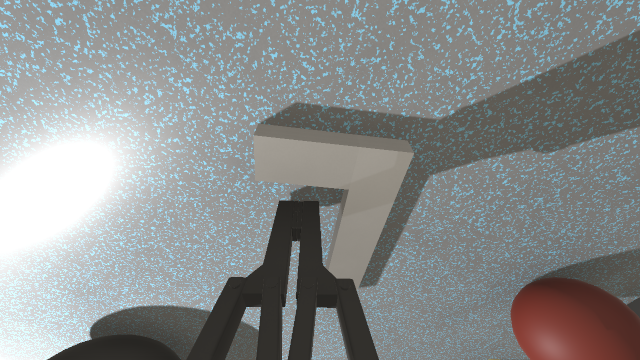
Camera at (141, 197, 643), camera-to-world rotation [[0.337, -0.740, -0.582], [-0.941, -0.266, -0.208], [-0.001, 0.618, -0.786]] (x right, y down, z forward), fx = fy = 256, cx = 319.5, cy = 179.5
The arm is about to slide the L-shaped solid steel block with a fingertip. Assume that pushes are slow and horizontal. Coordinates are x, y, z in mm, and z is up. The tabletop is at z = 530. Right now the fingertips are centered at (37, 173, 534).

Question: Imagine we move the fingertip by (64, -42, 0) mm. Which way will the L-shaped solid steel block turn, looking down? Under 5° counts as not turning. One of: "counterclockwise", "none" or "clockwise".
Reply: clockwise
